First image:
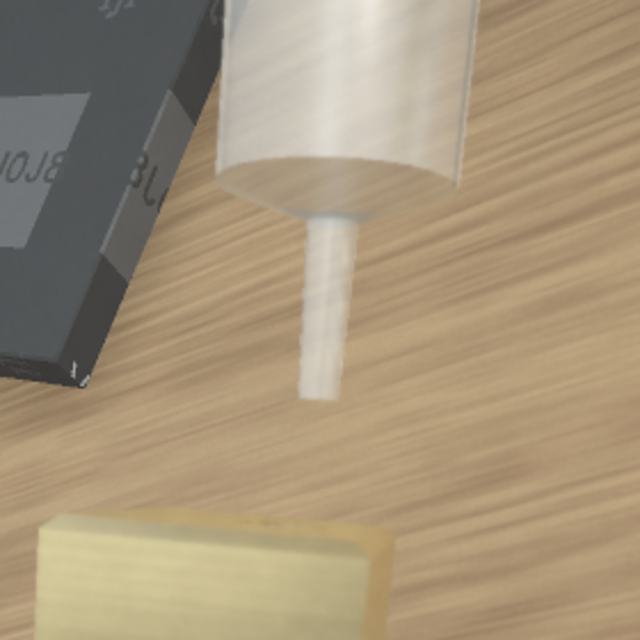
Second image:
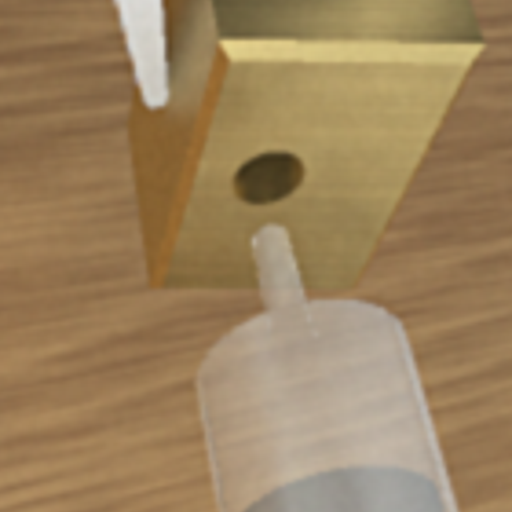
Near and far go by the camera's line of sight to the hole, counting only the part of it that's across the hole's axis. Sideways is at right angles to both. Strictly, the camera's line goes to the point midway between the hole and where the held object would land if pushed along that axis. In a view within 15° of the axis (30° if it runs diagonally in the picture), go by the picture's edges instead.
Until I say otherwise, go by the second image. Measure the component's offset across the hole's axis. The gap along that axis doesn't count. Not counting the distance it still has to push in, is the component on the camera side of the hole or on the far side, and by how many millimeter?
On the camera side, 4.0 mm.
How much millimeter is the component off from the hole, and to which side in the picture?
1.2 mm to the left
